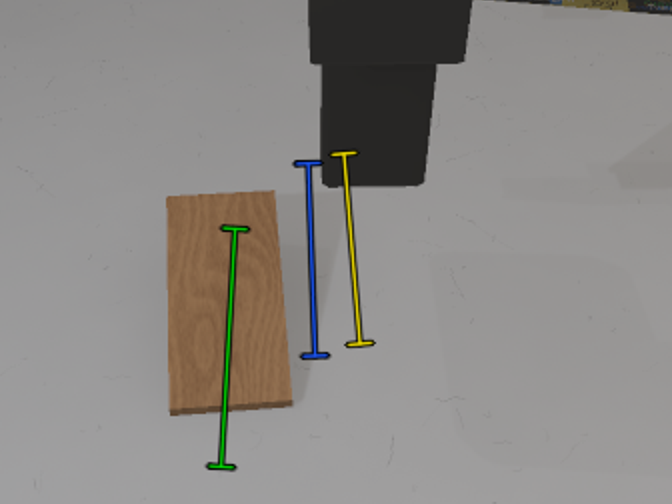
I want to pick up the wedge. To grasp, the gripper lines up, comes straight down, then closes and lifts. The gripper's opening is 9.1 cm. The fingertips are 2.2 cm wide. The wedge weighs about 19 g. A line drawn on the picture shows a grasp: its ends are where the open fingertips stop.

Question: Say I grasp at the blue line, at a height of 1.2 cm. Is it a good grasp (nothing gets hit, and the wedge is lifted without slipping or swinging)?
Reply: No.
